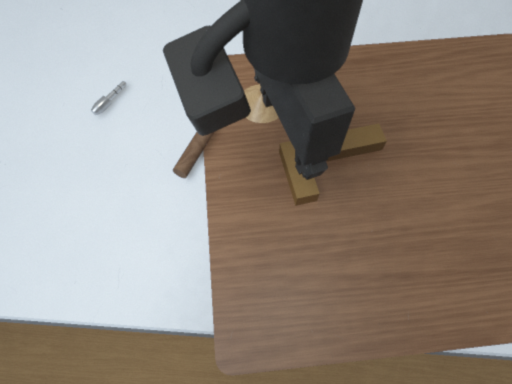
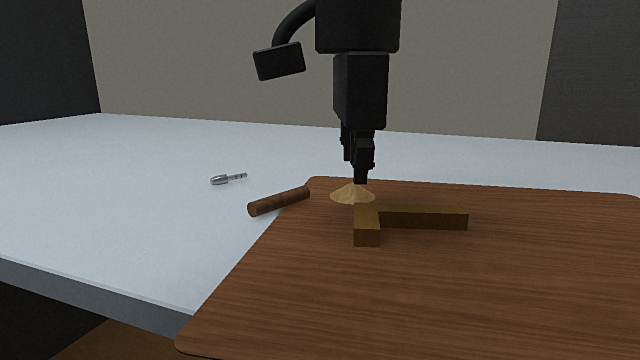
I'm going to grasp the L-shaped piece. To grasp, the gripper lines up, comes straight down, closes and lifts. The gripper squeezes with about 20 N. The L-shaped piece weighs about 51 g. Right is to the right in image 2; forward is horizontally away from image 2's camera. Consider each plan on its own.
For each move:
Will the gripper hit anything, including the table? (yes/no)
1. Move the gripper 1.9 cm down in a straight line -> no
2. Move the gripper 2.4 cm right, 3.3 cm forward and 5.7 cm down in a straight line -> yes
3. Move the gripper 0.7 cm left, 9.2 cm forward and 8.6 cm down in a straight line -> yes
